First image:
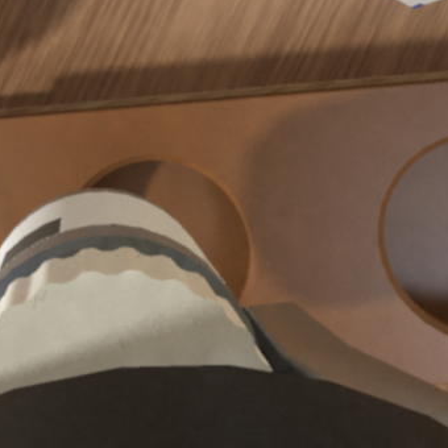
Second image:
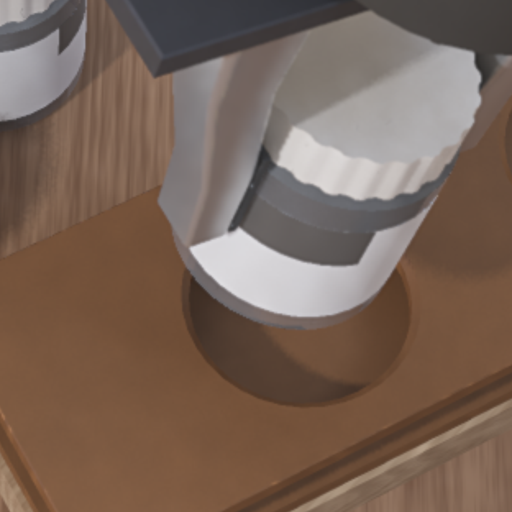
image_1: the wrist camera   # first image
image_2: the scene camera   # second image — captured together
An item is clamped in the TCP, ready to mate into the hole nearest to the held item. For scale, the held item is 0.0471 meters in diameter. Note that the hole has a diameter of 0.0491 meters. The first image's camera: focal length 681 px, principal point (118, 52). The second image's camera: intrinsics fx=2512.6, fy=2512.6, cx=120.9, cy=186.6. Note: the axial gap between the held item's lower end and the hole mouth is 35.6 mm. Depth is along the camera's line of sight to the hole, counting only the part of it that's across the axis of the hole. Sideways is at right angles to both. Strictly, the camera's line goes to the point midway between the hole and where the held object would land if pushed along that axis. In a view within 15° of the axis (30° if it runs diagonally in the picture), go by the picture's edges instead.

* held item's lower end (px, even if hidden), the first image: (98, 297)
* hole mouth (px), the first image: (155, 254)
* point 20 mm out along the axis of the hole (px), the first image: (147, 276)
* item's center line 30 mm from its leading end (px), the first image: (104, 353)
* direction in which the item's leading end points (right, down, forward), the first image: [-0.06, 0.04, 1.00]
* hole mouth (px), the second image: (301, 297)
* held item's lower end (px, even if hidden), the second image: (279, 235)
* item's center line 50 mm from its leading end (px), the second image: (352, 94)
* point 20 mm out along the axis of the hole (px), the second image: (309, 255)
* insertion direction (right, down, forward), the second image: [-0.03, 0.48, 0.87]
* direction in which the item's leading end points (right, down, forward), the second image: [-0.23, 0.55, 0.80]
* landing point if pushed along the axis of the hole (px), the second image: (265, 311)
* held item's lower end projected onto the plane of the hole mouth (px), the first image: (122, 253)
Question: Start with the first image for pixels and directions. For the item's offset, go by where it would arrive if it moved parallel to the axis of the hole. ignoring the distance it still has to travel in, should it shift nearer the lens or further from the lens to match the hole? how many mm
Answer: nearer the lens, 4.0 mm
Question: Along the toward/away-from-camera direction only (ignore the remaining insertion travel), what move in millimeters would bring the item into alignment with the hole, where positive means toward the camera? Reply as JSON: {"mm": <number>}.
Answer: {"mm": 4.0}
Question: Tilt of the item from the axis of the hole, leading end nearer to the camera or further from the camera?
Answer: further
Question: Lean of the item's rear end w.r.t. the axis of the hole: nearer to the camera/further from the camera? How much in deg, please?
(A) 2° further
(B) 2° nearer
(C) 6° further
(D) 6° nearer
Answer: D
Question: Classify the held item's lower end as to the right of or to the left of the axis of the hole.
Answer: left
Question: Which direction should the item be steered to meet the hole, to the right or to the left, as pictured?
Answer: It should be steered to the right.
